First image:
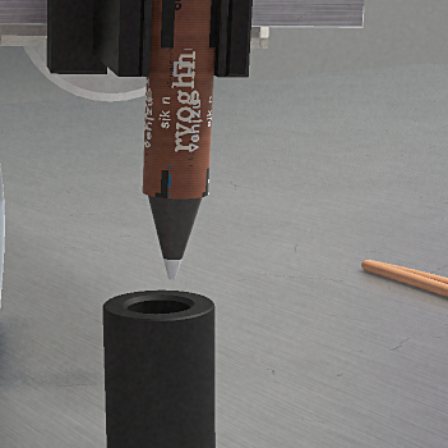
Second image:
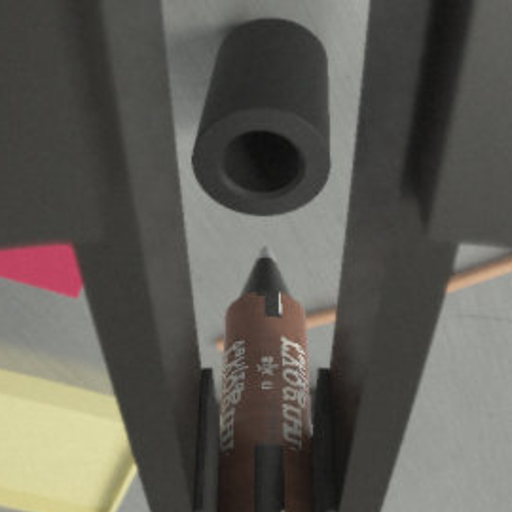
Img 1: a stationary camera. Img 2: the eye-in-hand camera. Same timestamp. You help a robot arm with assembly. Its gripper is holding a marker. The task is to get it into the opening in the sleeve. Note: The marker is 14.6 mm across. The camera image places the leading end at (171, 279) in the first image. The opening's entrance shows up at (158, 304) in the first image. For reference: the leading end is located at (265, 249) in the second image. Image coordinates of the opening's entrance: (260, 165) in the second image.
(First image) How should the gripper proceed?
Tilt the marker's rear end 3° to the left, pivoting on its leading end. Shift the marker 3.2 mm to the left and 13.7 mm away from the viewer. Then guide it straight in.
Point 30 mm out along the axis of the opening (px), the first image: (156, 179)
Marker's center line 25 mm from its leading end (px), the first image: (176, 169)
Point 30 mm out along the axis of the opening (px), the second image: (250, 265)
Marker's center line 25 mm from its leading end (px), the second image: (265, 341)
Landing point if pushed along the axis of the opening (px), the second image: (267, 220)
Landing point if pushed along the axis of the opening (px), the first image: (172, 319)
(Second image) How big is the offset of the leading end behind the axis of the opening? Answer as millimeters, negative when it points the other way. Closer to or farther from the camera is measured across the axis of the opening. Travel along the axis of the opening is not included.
13.9
